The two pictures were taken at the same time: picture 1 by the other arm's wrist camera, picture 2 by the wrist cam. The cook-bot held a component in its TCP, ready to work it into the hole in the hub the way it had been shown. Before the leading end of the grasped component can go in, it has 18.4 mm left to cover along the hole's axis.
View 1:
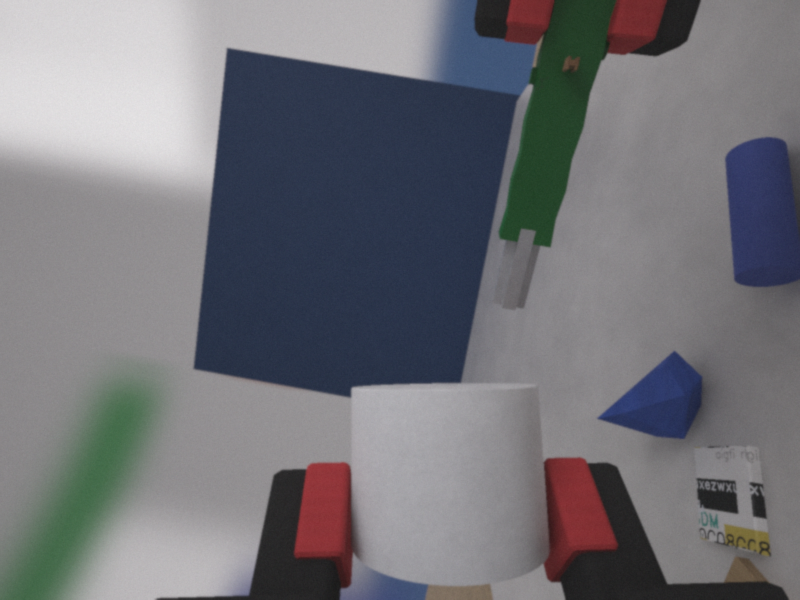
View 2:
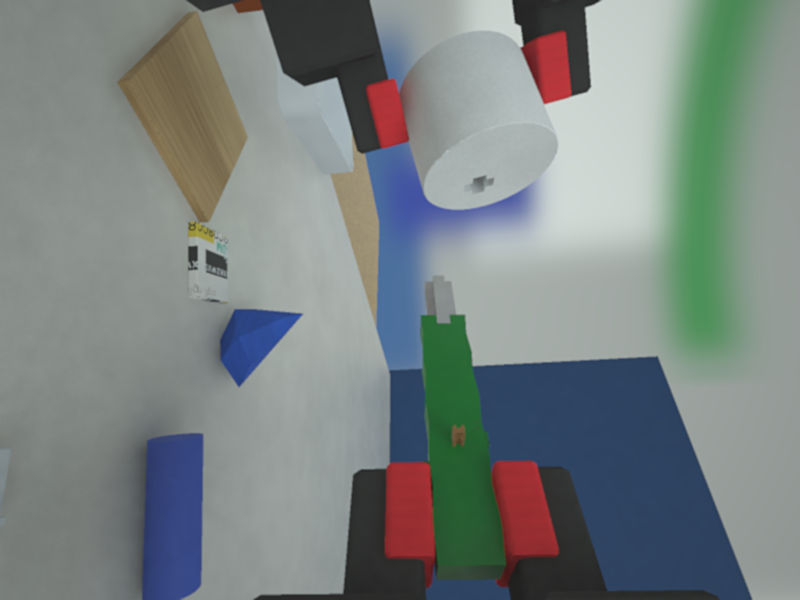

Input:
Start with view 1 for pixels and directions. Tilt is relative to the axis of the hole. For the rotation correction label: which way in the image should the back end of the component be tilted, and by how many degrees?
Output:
Left, 14°

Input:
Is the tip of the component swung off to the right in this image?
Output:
No.

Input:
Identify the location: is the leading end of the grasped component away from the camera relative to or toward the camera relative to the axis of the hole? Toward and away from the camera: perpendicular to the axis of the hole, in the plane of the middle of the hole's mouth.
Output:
away

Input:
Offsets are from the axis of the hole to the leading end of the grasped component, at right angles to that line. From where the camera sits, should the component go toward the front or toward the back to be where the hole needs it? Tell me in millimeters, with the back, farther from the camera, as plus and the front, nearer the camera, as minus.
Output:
-18.3 mm

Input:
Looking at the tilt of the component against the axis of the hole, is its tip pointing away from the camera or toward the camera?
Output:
away

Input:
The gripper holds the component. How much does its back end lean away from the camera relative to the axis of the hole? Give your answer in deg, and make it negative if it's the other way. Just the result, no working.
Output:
-31

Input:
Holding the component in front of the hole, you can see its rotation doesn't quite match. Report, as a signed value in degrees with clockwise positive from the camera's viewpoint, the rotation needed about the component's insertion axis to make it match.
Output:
-9 degrees

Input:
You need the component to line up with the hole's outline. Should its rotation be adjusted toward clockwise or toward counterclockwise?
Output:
It should be adjusted toward counterclockwise.
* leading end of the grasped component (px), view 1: (507, 303)
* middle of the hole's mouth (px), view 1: (452, 385)
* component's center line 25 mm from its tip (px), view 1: (533, 198)
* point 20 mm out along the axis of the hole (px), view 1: (448, 285)
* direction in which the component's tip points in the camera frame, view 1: [-0.13, 0.91, 0.38]
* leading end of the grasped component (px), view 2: (437, 285)
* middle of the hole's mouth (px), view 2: (478, 185)
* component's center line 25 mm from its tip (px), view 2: (445, 352)
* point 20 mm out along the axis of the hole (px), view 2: (502, 254)
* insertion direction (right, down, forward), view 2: [-0.23, -0.93, 0.30]
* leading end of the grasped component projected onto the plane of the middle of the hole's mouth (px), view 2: (421, 227)
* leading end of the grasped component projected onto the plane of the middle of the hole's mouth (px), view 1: (512, 381)

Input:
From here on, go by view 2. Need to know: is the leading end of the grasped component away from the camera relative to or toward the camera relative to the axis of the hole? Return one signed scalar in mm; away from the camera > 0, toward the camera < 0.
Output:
12.9

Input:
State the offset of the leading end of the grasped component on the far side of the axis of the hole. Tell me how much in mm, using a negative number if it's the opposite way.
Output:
12.9
